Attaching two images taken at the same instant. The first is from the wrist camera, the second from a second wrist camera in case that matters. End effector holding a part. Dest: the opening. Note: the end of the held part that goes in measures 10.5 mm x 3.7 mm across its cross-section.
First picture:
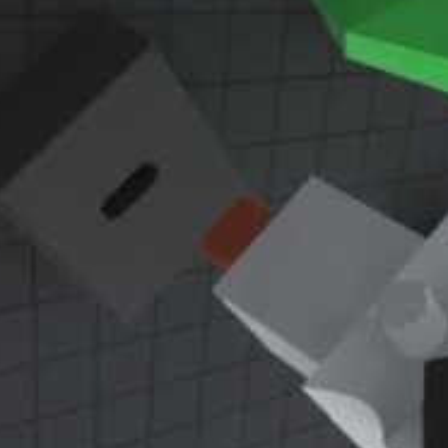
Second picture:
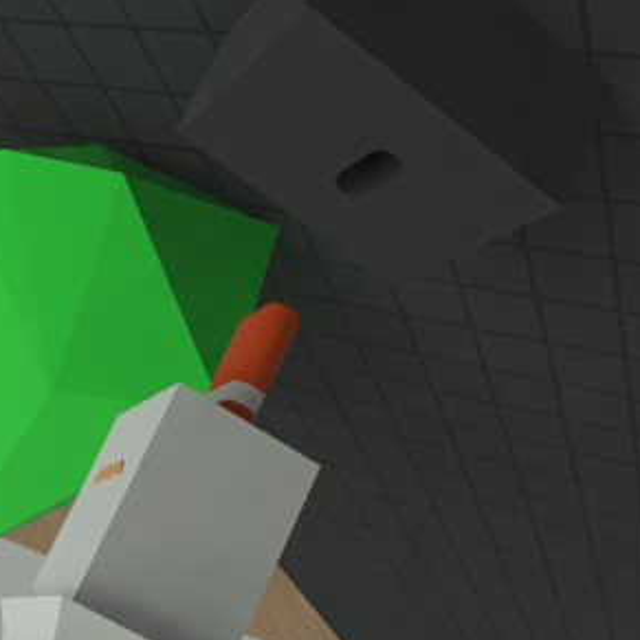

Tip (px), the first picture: (227, 225)
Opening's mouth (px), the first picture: (130, 191)
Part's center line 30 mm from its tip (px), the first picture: (369, 316)
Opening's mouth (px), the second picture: (367, 174)
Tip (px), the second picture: (270, 320)
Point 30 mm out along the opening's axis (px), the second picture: (250, 416)
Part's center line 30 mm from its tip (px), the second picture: (147, 576)
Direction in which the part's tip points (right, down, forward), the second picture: [0.42, -0.88, 0.24]
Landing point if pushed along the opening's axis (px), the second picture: (338, 181)
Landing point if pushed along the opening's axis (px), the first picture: (154, 176)

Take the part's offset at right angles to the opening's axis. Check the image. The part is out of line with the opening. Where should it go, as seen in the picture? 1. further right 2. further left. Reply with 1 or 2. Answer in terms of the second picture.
1

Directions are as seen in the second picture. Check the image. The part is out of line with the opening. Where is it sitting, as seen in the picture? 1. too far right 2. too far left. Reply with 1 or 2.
2

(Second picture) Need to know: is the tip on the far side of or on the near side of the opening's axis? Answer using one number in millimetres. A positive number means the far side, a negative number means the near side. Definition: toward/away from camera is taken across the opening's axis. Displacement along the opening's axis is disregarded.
+3.6

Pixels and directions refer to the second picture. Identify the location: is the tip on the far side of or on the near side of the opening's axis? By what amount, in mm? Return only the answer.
Far side, 3.6 mm

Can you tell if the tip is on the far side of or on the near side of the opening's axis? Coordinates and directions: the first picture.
Far side

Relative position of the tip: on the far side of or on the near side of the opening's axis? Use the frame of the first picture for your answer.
Far side

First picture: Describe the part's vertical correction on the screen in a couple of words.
Move it down

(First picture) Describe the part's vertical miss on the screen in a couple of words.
Too far up
